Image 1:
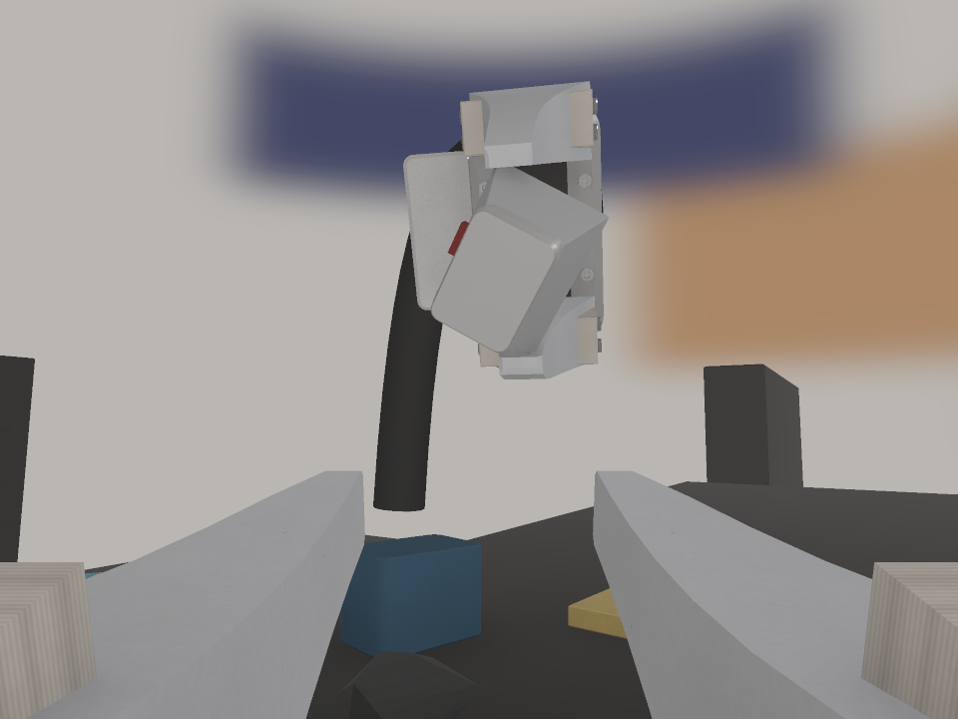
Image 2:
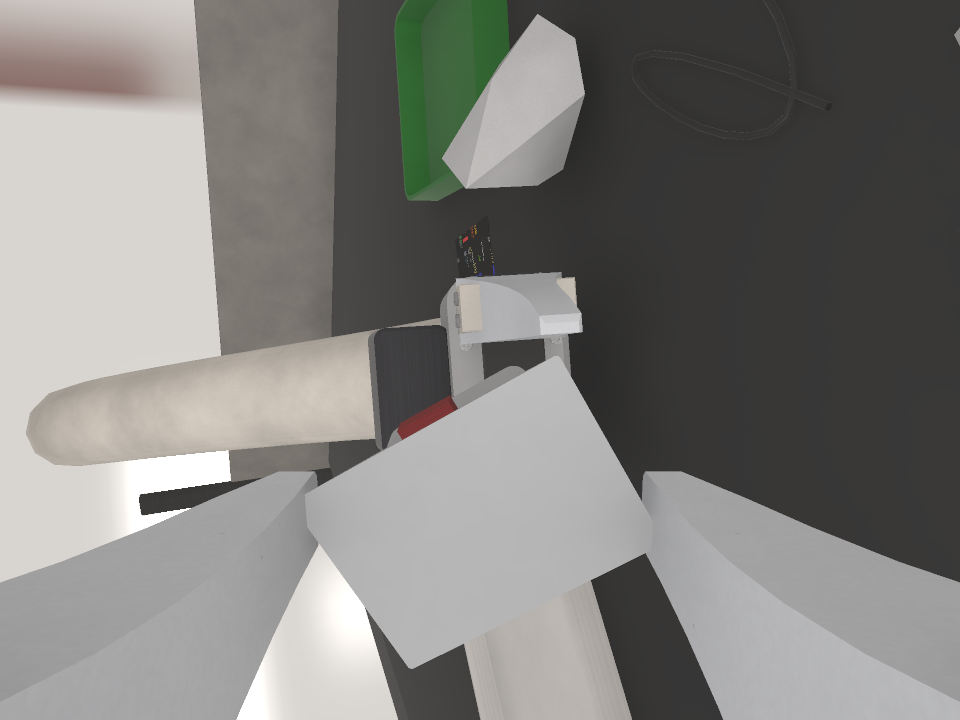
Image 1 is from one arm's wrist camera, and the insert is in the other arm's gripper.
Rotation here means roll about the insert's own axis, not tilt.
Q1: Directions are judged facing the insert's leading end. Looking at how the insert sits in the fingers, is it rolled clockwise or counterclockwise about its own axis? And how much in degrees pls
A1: 30.2 degrees clockwise
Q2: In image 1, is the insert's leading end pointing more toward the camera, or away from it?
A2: toward
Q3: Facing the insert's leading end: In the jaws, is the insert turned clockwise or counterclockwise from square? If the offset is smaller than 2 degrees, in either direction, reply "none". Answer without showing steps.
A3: clockwise
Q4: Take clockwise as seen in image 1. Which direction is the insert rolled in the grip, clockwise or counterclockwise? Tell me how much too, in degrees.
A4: 30.2 degrees clockwise
